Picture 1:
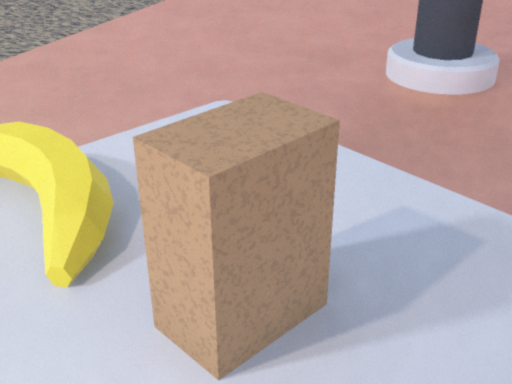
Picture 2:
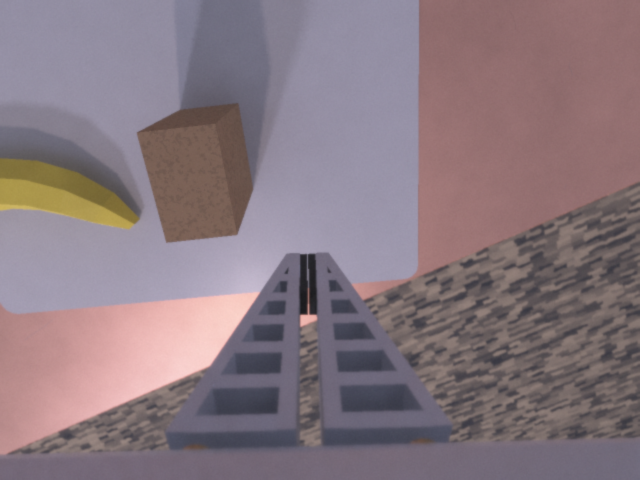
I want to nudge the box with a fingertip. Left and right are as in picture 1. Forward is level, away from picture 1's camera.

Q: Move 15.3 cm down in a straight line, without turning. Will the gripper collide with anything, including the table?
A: No.
